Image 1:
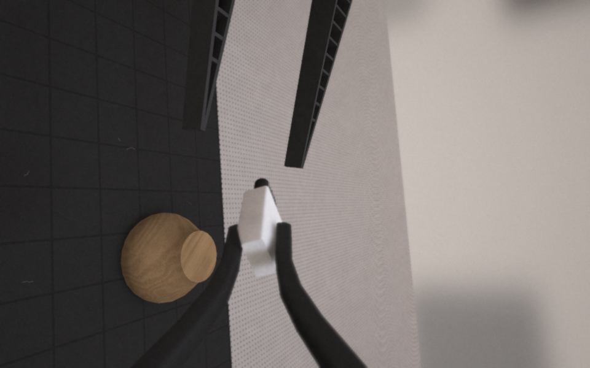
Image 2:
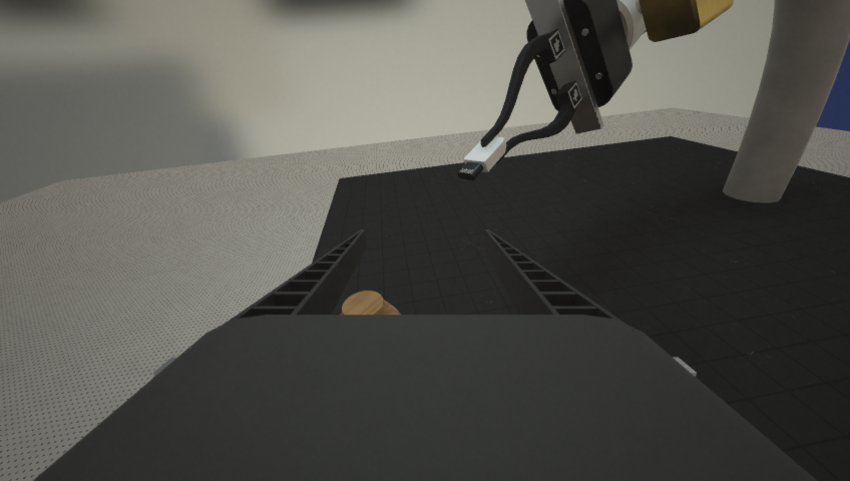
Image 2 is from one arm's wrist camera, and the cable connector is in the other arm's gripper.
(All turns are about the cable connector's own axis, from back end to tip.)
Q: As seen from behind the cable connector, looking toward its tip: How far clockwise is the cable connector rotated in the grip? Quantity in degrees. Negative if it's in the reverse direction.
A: -15
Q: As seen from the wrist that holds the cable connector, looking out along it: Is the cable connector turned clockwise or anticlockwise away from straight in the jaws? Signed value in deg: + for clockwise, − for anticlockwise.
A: -15
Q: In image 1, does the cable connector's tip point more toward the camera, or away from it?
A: Away
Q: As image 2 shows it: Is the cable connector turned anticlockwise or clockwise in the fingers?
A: Clockwise
